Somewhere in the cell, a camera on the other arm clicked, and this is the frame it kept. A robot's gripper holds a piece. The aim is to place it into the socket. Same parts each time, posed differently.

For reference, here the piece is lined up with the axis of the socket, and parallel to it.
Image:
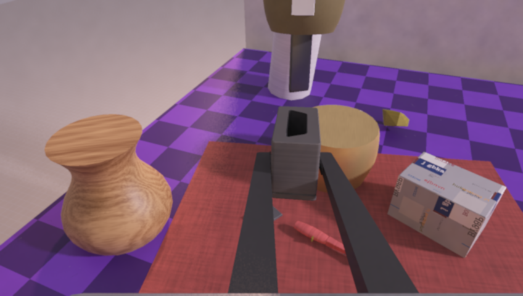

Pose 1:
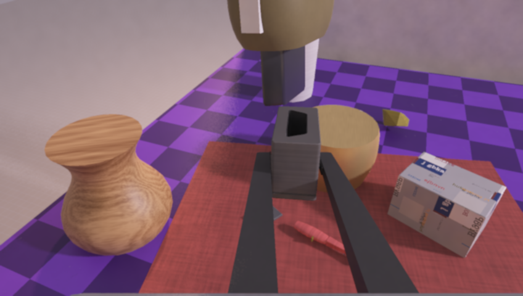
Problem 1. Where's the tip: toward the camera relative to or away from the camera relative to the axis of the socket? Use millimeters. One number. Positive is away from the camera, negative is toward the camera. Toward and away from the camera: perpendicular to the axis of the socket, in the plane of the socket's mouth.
-3.6
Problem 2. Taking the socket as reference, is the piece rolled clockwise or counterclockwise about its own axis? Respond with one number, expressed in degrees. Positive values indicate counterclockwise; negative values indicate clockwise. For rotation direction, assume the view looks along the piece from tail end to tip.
-20.7

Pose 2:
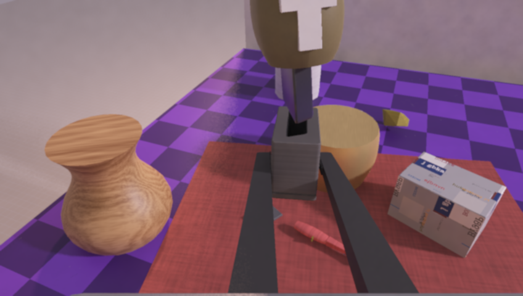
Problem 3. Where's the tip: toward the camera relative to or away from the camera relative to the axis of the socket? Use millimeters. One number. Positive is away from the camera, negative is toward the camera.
-7.5
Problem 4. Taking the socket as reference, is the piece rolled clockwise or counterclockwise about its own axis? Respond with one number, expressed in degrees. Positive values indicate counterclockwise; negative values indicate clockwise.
12.8

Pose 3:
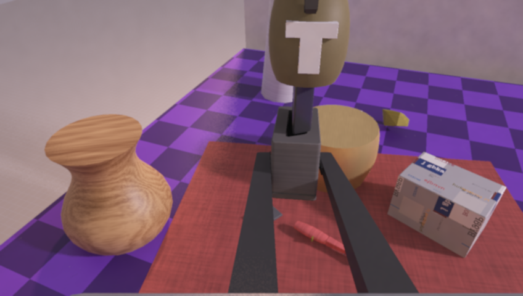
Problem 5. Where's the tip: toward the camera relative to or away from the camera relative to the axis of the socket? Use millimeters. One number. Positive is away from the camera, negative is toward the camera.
1.5
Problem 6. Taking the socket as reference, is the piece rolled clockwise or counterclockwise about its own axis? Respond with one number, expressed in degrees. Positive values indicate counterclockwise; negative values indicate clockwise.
2.4
